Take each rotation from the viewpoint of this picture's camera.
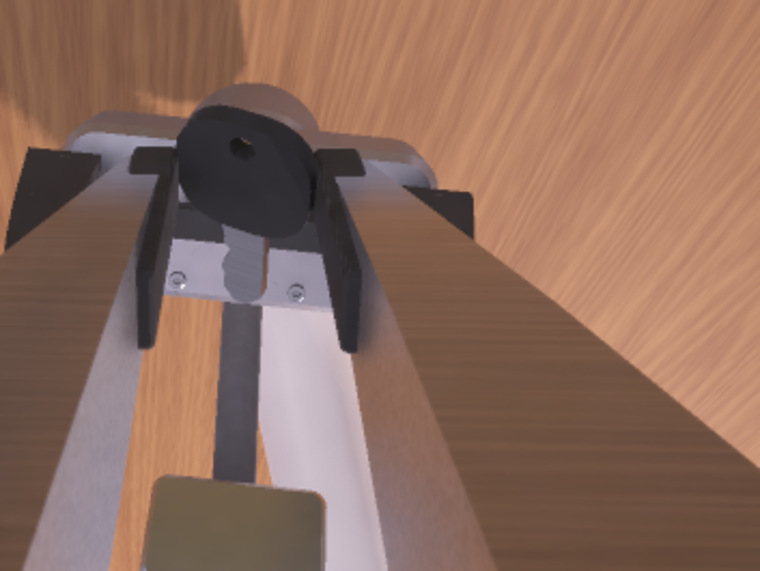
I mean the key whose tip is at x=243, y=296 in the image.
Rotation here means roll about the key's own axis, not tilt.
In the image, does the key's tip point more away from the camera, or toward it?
away
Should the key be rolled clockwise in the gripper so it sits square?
no
